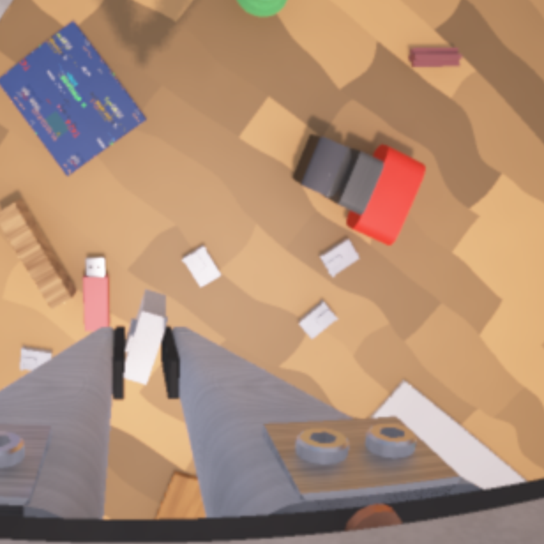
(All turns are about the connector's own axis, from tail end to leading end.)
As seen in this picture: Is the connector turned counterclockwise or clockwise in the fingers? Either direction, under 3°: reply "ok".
clockwise

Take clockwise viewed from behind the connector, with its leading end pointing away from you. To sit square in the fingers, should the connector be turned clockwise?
no

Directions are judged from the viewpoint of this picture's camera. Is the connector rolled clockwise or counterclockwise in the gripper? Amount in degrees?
17° clockwise
